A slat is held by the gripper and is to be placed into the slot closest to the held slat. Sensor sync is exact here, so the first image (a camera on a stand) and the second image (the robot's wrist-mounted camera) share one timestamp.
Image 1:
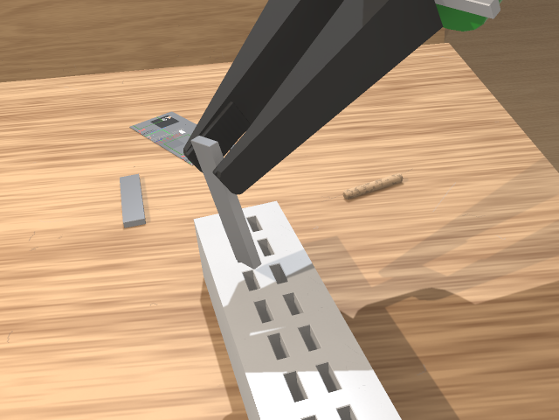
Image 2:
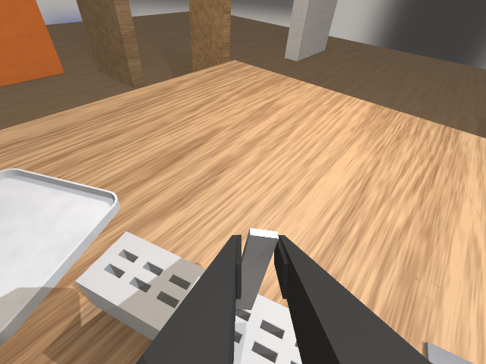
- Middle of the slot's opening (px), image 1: (251, 279)
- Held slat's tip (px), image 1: (248, 262)
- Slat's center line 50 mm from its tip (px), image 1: (216, 175)
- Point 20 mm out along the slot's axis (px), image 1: (247, 247)
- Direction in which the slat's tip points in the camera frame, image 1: [0.26, 0.82, 0.51]
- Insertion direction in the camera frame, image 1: [0.08, 0.84, 0.53]
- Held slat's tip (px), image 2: (240, 305)
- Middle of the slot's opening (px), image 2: (238, 312)
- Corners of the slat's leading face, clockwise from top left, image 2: (229, 301), (251, 303), (251, 310), (228, 308)
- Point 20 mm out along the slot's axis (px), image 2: (240, 299)
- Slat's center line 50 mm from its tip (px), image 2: (256, 256)
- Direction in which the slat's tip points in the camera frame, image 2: [-0.19, 0.82, 0.54]
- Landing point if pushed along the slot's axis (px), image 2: (239, 312)
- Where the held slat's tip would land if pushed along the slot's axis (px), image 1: (251, 279)
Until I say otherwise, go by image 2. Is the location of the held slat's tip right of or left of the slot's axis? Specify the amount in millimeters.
Right, 0.3 mm
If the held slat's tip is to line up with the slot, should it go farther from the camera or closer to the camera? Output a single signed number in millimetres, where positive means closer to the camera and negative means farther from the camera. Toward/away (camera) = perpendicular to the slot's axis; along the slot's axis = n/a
-0.1
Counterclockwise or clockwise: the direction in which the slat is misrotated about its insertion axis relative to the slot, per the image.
counterclockwise
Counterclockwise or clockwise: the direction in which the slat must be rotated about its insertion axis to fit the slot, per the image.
clockwise
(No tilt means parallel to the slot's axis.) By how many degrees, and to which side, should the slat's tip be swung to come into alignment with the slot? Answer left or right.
6 degrees, right
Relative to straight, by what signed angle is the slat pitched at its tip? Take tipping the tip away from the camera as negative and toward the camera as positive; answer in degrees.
+9°
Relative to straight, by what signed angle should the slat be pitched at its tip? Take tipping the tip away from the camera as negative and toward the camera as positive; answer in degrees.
-9°
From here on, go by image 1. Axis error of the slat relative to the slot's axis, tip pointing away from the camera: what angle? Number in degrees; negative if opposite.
-1
